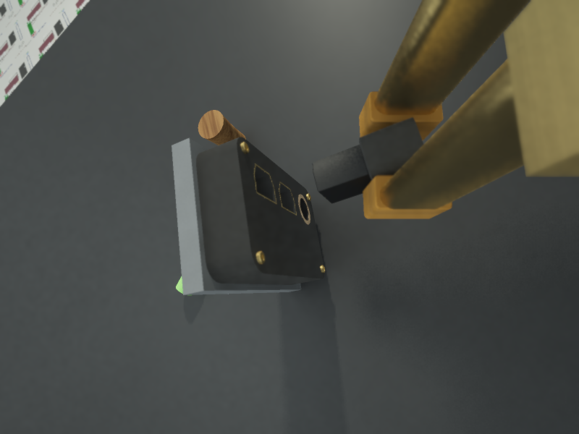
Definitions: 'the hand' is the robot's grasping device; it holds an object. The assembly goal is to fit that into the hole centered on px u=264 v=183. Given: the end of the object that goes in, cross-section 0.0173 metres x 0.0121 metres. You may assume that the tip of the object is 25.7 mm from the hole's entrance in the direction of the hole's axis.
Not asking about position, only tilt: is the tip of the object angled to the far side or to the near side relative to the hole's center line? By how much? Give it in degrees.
Near side, 1 degree

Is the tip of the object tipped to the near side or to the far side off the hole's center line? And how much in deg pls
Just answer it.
Near side, 1 degree

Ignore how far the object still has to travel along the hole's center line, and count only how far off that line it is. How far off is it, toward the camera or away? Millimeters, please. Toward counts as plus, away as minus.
+12 mm

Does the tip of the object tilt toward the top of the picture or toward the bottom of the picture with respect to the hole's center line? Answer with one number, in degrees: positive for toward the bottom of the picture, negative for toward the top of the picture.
2

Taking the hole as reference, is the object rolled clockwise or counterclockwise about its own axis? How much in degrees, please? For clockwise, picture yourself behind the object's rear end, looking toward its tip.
0 degrees

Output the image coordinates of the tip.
[321, 183]

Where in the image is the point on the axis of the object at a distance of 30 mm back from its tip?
[405, 153]

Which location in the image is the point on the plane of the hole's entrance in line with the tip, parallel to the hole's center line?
[259, 202]
